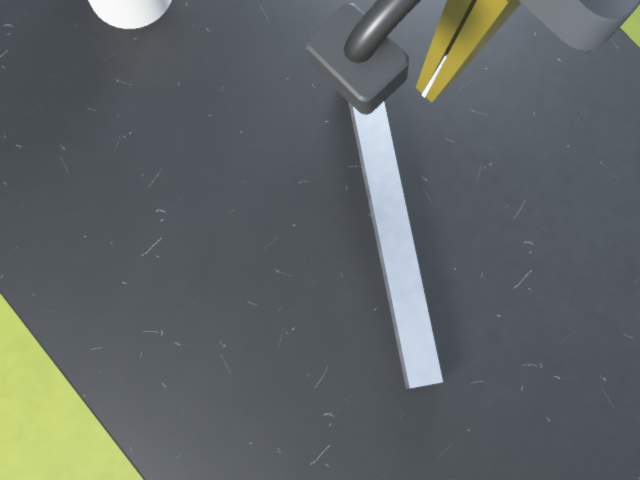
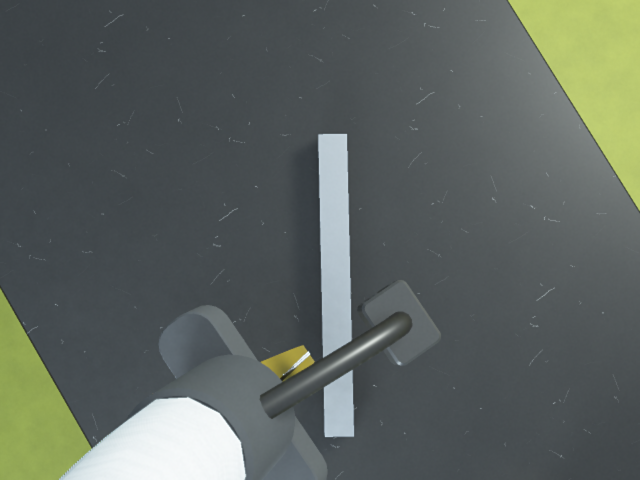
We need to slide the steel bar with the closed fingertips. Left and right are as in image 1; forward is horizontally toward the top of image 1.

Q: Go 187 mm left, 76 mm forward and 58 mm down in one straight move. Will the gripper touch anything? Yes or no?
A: No
